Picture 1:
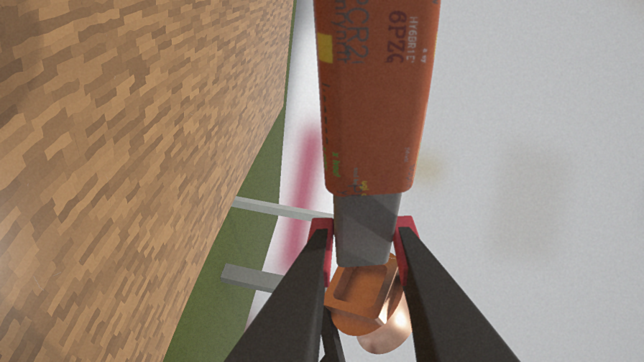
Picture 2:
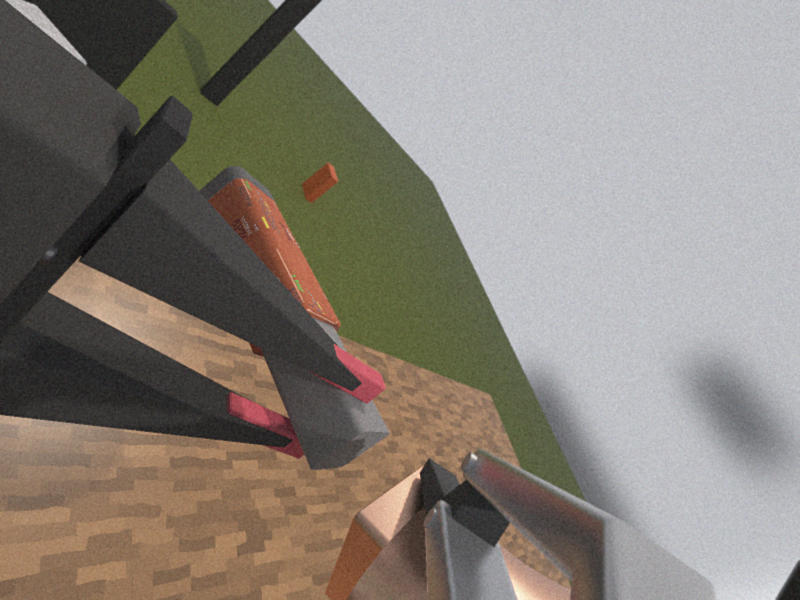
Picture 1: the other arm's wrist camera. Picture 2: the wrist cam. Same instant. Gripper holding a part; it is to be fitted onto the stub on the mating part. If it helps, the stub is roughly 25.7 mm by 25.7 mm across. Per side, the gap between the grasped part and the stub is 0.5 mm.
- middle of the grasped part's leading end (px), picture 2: [378, 525]
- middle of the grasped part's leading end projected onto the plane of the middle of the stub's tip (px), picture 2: [343, 450]
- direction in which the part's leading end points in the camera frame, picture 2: [-0.73, -0.46, 0.51]
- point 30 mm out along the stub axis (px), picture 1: [358, 272]
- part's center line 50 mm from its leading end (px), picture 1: [384, 312]
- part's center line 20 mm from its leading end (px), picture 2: [423, 572]
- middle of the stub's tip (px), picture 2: [352, 450]
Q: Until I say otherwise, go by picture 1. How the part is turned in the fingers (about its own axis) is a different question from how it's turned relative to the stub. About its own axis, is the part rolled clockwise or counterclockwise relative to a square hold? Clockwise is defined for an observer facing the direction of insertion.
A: counterclockwise
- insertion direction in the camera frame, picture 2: [-0.48, -0.75, 0.45]
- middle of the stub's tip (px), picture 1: [360, 244]
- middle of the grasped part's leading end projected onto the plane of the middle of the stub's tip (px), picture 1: [362, 256]
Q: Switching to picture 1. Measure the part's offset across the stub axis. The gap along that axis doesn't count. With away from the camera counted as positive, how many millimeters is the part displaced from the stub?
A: -7 mm
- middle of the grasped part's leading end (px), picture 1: [360, 282]
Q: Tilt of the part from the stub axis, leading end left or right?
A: left
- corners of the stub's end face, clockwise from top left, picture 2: [307, 470], [363, 430], [392, 432], [342, 467]
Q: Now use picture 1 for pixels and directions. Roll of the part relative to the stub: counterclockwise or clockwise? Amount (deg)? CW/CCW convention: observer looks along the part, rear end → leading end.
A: counterclockwise, 28.6°
